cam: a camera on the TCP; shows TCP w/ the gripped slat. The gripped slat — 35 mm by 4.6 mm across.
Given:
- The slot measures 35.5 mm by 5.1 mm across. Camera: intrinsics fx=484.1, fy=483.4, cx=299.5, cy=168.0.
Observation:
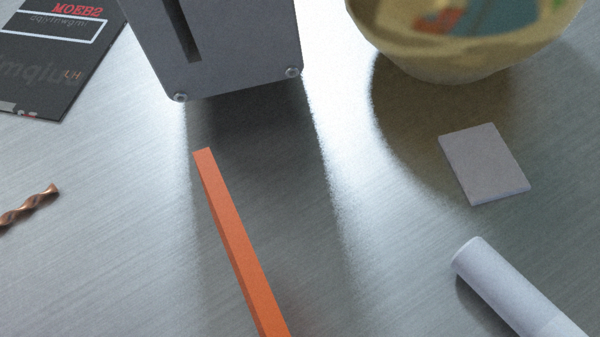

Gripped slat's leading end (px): (210, 185)
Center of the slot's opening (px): (180, 26)
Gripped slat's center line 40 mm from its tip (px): (261, 307)
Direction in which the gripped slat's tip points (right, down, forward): [-0.41, -0.75, 0.52]
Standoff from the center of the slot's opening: 63.1 mm
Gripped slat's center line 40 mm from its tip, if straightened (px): (224, 320)
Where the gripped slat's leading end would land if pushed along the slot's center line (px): (196, 40)
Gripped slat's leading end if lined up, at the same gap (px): (192, 174)

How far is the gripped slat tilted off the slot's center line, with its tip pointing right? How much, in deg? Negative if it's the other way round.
-13

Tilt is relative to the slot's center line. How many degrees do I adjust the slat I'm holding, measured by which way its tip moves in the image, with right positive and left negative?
13°

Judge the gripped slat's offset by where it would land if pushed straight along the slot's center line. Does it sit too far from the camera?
Yes.

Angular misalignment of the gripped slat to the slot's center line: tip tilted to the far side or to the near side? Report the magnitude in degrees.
Far side, 3°

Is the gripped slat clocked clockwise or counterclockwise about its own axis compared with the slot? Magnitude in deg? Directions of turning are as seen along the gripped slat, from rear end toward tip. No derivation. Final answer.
Clockwise, 7°

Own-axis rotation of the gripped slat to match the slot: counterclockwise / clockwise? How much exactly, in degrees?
Counterclockwise, 7°

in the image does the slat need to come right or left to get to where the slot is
left

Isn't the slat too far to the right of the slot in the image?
Yes
